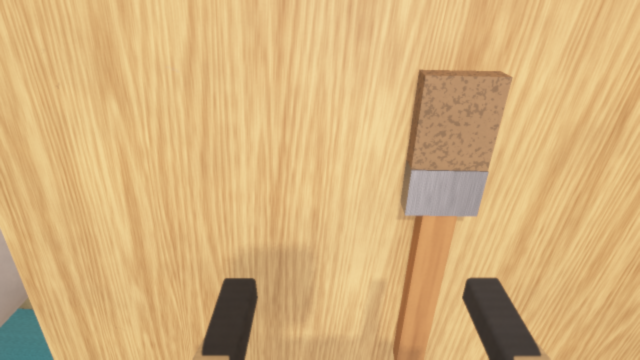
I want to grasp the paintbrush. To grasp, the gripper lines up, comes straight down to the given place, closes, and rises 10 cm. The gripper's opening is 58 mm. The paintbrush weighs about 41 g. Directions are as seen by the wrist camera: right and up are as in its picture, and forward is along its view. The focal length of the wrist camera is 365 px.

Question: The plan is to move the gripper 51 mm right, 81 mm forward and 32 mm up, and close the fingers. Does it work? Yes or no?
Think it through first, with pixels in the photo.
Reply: Open fingertips: (385, 177) and (500, 177)
Their height above the table: 8 mm
Way in: clear.
The fingers overlap it by 5 mm from their tips.
Width at the pads: 36 mm
Once gripped, the pads press on it head-on.
Weight: about 41 g
Center of mass: (433, 227), 32 mm horizontally from the middle of where it's gripped
The pads can hold that.
Answer: Yes

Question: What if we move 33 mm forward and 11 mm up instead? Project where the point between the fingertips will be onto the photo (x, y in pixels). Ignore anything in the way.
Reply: (350, 231)

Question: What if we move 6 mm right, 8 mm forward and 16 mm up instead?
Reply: (375, 226)

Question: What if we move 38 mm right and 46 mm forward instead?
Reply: (440, 254)

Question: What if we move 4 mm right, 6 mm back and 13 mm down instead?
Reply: (377, 343)
